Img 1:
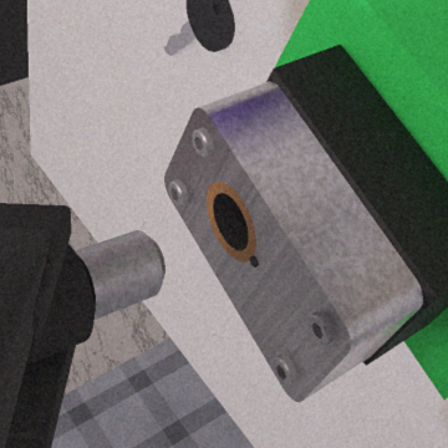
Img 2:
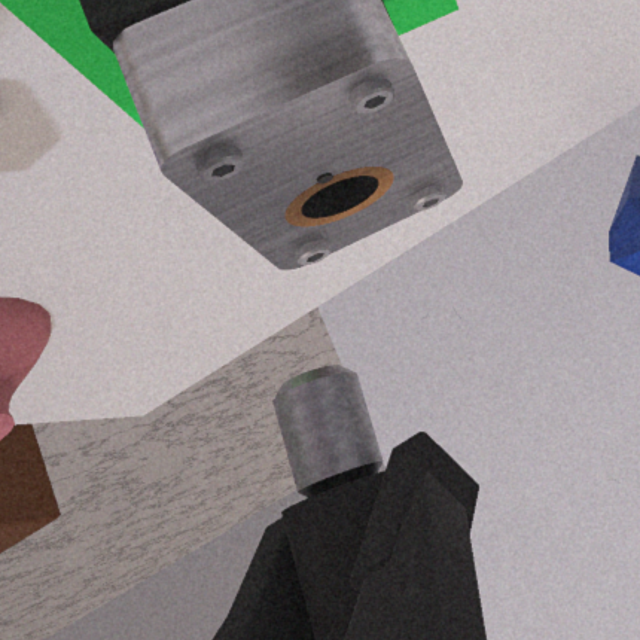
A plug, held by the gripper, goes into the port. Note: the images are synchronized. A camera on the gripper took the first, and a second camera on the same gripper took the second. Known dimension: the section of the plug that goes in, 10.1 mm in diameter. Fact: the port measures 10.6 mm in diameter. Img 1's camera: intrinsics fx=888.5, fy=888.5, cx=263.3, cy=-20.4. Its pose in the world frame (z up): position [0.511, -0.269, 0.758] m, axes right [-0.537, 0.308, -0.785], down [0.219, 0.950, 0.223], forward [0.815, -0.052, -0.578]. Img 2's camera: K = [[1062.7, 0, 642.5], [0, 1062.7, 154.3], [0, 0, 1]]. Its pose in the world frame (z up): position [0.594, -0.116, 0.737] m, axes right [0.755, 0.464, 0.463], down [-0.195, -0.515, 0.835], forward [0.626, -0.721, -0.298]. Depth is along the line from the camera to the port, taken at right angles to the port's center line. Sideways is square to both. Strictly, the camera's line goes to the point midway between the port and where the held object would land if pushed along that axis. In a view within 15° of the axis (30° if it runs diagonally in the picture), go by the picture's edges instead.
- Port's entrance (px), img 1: (230, 221)
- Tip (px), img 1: (152, 260)
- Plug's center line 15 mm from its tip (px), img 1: (62, 292)
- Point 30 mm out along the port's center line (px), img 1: (76, 294)
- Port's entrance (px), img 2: (340, 197)
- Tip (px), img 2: (312, 375)
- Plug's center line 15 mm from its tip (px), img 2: (347, 498)
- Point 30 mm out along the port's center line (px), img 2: (432, 403)
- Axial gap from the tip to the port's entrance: 0.0211 m
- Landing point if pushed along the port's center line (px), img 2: (250, 225)
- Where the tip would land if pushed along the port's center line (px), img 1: (261, 208)

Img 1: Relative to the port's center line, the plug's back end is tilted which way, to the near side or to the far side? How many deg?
Near side, 5°

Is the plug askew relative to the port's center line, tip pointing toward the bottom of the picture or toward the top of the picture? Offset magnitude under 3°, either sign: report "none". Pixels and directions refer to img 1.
Down

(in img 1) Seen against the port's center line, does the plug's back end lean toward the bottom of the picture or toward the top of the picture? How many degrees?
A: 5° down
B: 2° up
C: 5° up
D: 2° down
C

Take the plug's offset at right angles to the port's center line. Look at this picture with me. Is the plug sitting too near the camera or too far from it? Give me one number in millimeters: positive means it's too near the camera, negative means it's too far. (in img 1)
+11.8 mm

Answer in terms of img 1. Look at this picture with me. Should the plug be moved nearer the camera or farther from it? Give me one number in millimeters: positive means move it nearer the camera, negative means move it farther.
-11.8 mm

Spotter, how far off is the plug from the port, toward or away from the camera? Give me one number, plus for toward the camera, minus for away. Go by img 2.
+2.3 mm
